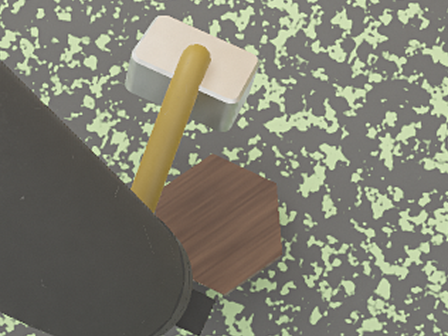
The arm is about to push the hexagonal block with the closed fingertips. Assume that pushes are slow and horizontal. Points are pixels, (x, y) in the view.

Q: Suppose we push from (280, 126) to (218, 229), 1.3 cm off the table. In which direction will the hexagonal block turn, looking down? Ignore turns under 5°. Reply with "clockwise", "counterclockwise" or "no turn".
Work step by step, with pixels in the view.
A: In the view, it goes mostly down.
The center of mass is at (219, 226).
The push's line passes through the center of mass.
Pushing down, through the center of mass, slides it with almost no turn.
Answer: no turn
